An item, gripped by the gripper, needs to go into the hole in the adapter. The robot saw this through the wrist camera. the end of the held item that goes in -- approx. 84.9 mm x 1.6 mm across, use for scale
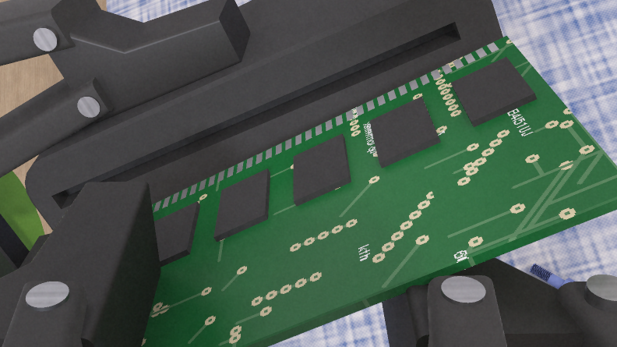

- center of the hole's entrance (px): (242, 123)
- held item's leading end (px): (283, 146)
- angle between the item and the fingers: 0 degrees
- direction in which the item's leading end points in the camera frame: [0.02, -0.51, 0.86]
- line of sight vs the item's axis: 26 degrees
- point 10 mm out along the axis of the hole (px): (238, 145)
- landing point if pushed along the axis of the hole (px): (283, 124)
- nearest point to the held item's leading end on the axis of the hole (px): (239, 145)

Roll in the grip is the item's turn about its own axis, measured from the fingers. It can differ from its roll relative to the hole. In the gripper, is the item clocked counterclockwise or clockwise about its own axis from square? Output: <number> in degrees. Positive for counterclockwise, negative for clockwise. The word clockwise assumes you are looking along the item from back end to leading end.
26

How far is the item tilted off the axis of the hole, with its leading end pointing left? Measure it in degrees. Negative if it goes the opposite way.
0

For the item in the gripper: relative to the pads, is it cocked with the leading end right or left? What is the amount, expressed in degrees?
0 degrees

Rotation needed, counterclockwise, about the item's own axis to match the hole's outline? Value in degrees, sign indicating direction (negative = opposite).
-3

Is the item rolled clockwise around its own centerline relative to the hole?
no
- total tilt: 0 degrees
